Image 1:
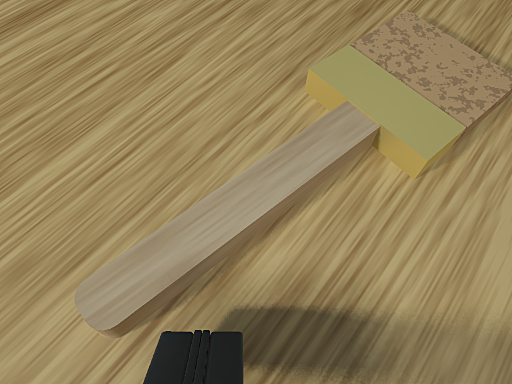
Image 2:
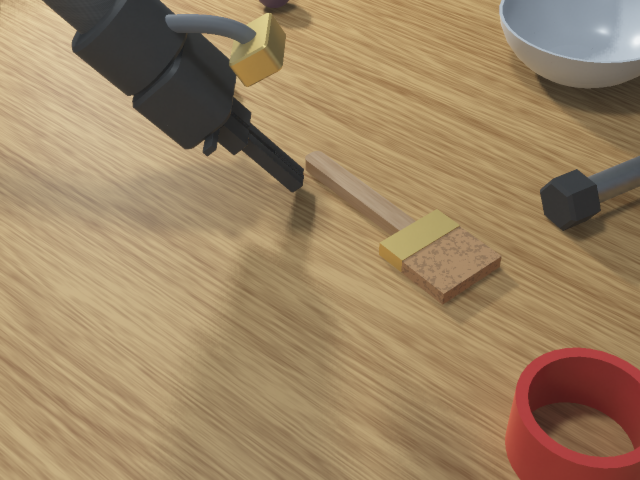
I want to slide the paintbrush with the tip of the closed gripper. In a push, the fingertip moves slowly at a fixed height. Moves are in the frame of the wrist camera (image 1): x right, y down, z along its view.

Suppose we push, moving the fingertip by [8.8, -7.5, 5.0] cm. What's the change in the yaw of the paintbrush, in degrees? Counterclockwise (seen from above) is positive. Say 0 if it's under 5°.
15

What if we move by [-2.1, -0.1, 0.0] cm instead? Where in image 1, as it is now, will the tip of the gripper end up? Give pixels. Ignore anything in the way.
[129, 345]
